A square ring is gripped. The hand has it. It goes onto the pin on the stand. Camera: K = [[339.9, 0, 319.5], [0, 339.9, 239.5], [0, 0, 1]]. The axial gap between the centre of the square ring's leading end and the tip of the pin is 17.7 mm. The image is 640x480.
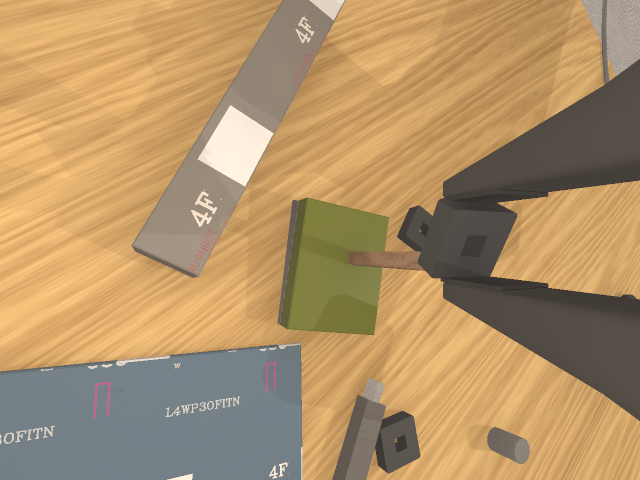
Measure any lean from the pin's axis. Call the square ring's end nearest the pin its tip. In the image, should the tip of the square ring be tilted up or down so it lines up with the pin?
down
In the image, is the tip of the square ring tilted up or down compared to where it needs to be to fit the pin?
up
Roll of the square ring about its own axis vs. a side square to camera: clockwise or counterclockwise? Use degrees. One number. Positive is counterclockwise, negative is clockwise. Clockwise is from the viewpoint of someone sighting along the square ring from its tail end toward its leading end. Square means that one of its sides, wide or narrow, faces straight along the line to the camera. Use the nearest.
27
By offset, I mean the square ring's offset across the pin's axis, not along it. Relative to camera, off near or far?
Near
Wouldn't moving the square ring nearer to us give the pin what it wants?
No
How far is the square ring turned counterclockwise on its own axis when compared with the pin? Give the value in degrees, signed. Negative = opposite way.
10
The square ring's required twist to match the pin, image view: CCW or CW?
CW
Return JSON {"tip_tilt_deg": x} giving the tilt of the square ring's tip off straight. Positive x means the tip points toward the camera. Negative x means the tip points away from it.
{"tip_tilt_deg": -7}
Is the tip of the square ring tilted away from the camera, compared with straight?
Yes
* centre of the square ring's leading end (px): (456, 233)
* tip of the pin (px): (423, 261)
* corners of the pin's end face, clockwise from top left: (417, 251), (431, 254), (429, 271), (415, 268)
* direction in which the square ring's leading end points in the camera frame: [-0.26, -0.47, 0.85]
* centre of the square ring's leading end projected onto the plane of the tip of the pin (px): (419, 235)
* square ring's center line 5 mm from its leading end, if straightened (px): (469, 232)
